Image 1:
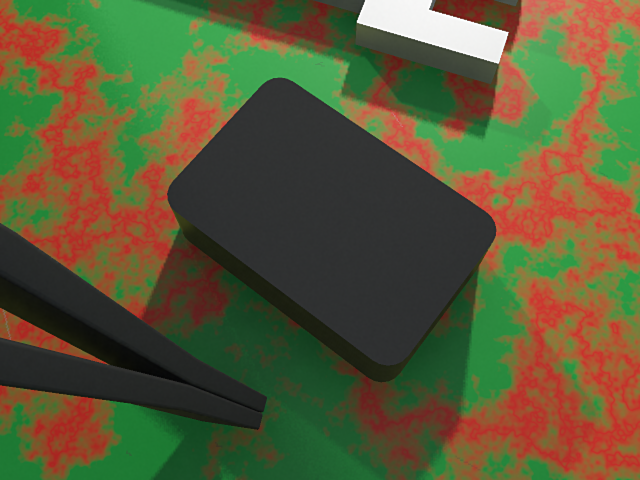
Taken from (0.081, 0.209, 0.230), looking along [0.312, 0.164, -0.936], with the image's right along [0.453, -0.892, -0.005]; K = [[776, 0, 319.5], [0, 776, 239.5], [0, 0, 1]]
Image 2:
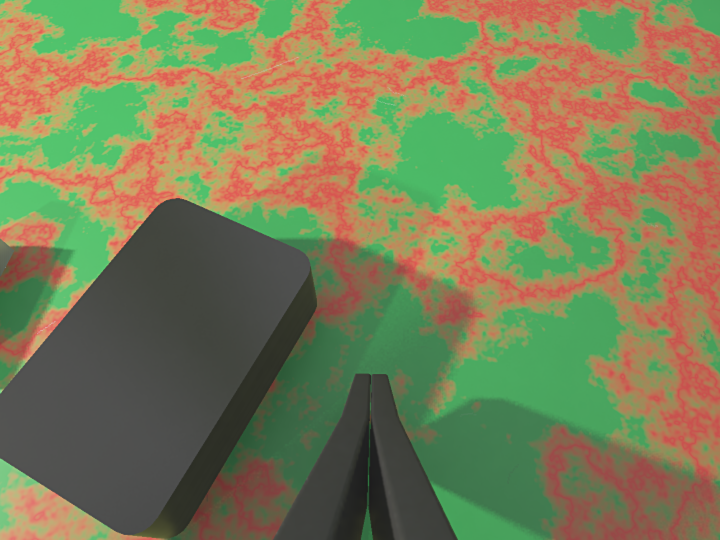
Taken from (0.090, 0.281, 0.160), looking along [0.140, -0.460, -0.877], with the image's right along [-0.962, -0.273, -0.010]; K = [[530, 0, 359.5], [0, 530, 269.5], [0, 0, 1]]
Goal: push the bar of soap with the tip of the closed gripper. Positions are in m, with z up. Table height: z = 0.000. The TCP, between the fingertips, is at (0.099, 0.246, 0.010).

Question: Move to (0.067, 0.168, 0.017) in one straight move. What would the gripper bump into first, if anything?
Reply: Nothing

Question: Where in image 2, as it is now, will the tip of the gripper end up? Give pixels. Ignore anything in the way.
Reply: (526, 204)
